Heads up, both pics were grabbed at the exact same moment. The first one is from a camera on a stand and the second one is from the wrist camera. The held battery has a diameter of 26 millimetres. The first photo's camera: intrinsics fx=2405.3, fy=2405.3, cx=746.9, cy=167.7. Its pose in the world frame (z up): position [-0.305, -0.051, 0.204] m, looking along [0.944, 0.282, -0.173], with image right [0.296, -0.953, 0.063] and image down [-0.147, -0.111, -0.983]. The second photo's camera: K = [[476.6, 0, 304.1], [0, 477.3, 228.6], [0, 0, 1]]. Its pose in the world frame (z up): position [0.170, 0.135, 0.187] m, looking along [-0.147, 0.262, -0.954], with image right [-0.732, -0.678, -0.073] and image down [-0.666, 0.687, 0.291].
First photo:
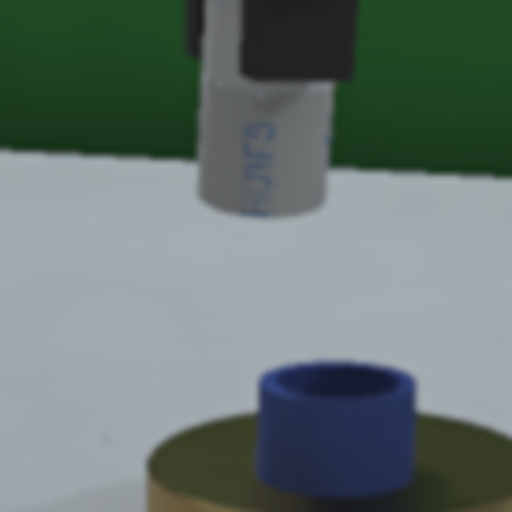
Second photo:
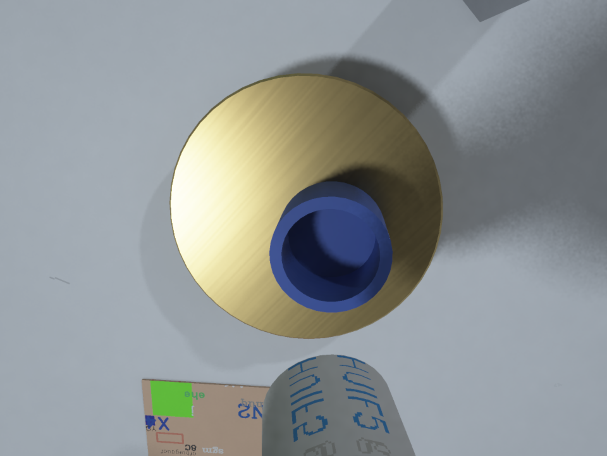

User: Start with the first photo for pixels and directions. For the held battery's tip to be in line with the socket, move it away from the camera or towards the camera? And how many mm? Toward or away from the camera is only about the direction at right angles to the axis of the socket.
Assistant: 5.4 mm away
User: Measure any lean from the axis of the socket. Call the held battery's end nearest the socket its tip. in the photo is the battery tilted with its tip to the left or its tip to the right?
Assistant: left
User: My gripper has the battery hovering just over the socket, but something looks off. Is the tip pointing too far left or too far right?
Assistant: Too far left.
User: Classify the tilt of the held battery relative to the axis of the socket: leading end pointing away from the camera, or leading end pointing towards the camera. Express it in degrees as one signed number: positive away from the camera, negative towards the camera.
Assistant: +8
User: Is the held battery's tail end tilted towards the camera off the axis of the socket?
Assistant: Yes
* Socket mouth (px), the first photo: [338, 381]
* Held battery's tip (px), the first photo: [261, 197]
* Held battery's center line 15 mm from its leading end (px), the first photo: [265, 128]
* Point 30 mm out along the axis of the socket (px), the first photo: [343, 242]
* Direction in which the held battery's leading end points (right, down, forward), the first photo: [-0.12, 0.94, 0.31]
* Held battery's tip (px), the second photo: [327, 410]
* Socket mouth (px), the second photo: [330, 256]
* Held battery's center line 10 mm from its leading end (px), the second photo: [334, 447]
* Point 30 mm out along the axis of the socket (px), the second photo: [327, 306]
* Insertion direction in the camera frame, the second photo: [0.07, -0.29, 0.95]
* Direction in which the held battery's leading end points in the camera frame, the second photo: [-0.08, -0.30, 0.95]
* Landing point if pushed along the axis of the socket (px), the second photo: [331, 316]
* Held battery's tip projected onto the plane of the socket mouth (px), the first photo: [256, 386]
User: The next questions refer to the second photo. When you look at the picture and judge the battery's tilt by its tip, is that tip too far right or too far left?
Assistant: The tip is too far left.
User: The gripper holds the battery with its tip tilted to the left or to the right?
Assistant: The tip is tilted to the left.
